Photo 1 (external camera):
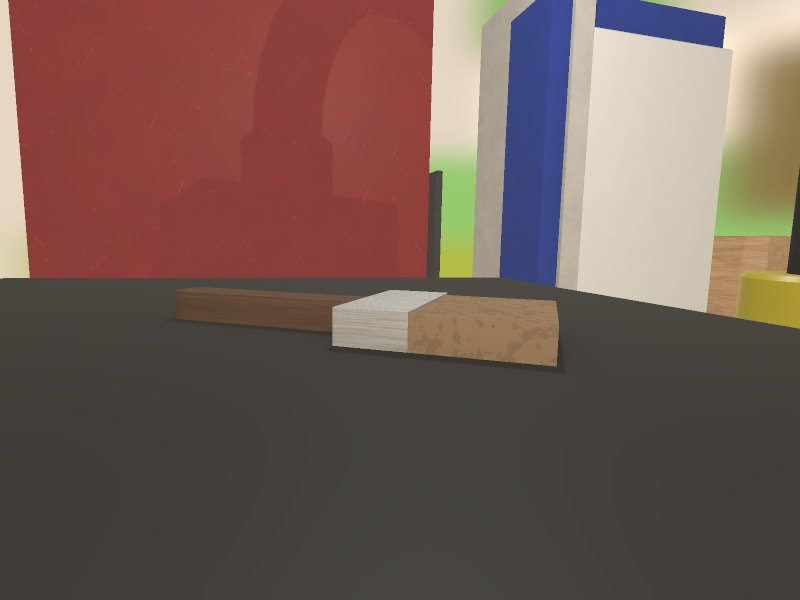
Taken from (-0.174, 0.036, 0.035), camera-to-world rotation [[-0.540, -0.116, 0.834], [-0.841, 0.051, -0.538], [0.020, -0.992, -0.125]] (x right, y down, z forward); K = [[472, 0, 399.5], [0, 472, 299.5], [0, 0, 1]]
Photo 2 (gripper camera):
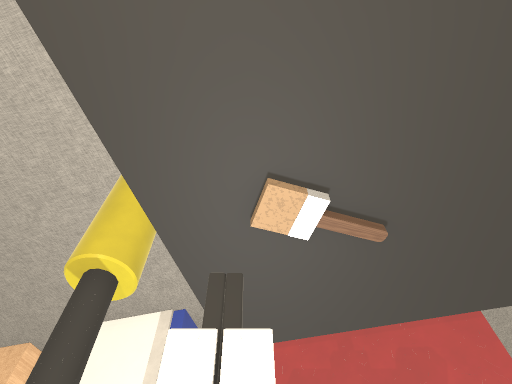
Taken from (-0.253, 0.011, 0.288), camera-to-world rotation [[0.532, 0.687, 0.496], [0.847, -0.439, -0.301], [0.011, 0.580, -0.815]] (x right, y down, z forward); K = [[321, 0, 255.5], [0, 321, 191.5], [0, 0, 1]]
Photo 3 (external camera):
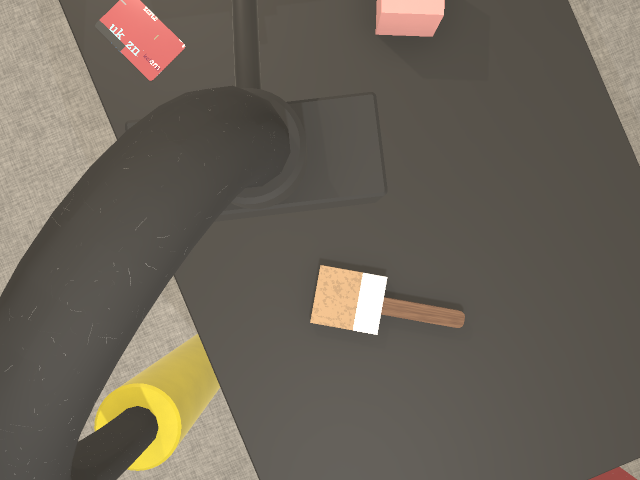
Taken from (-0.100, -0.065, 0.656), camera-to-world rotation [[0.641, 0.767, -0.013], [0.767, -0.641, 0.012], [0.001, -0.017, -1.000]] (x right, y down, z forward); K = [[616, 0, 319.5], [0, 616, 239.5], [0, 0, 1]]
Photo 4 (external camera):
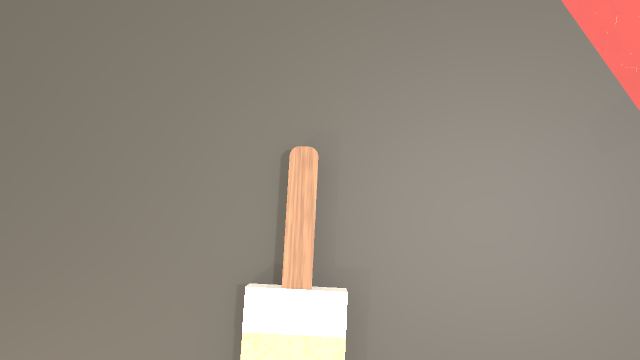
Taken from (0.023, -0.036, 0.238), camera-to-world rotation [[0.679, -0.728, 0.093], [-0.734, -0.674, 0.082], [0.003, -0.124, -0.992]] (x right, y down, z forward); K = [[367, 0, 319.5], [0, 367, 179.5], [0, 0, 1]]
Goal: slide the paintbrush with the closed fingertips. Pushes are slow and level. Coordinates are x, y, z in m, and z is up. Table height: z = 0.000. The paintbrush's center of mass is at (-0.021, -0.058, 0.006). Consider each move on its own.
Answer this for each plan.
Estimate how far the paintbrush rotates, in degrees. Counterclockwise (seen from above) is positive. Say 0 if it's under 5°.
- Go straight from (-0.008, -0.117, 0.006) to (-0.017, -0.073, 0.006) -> 0
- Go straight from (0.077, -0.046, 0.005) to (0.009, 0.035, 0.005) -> 34
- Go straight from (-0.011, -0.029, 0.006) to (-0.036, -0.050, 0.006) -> 13
